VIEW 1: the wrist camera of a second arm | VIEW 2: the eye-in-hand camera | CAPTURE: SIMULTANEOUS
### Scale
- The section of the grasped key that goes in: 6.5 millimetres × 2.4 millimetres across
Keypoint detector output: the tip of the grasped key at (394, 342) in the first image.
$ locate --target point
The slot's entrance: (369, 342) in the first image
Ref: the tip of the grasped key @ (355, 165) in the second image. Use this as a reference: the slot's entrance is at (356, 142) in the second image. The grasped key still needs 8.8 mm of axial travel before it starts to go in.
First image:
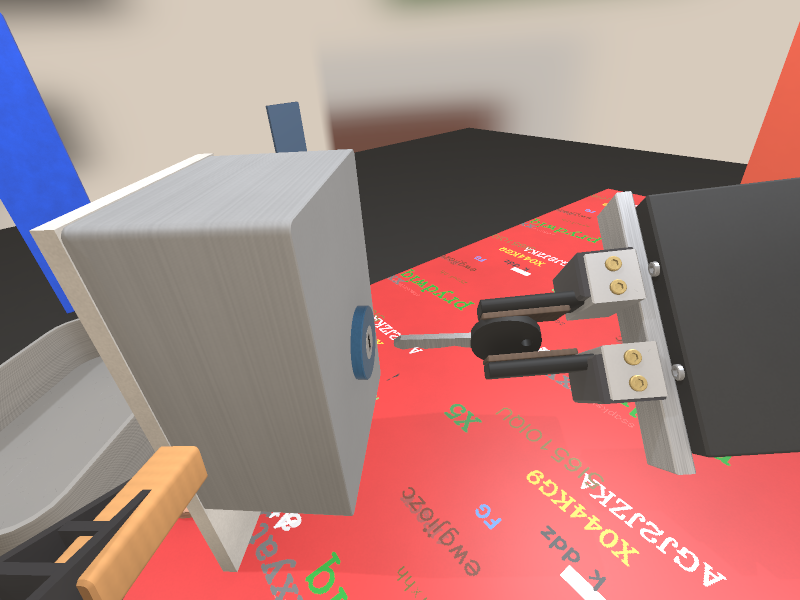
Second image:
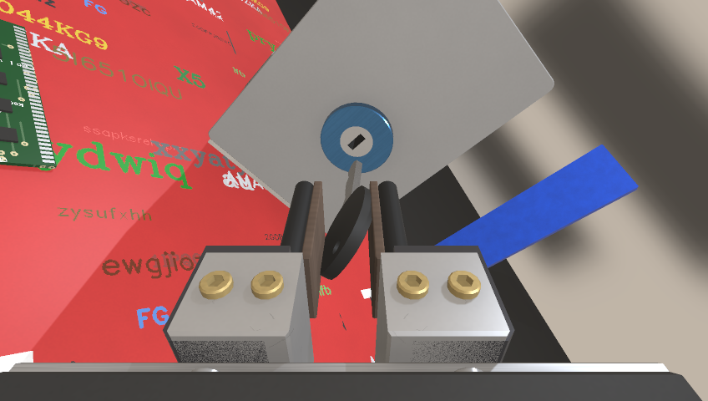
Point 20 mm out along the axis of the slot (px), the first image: (422, 342)
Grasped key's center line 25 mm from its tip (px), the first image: (459, 341)
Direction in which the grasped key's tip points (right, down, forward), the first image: [-0.99, 0.05, 0.16]
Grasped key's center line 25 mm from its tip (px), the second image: (350, 199)
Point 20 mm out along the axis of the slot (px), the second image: (351, 167)
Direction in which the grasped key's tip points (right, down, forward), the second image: [0.07, -0.51, 0.86]
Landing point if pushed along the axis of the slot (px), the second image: (357, 154)
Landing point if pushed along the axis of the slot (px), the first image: (371, 342)

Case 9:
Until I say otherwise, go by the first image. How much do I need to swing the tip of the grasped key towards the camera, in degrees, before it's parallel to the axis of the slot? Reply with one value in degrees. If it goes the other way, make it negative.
3

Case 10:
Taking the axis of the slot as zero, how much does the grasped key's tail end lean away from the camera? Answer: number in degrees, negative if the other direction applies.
-3

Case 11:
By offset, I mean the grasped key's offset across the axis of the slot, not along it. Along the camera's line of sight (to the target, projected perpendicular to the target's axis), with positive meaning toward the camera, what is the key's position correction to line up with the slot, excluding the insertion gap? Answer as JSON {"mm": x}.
{"mm": 5.1}

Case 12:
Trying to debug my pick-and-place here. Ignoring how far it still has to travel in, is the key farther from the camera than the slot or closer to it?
Farther

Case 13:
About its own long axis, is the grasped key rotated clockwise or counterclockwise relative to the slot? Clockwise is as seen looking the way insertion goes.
Counterclockwise

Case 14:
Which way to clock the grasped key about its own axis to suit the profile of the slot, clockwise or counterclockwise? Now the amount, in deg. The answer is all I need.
15° clockwise

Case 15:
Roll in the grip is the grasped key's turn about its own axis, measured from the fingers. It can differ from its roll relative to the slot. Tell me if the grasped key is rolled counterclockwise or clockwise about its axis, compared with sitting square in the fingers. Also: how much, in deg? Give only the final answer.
31° clockwise

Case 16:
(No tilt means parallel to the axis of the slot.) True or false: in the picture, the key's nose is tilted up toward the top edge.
False

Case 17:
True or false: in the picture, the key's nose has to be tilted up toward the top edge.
True
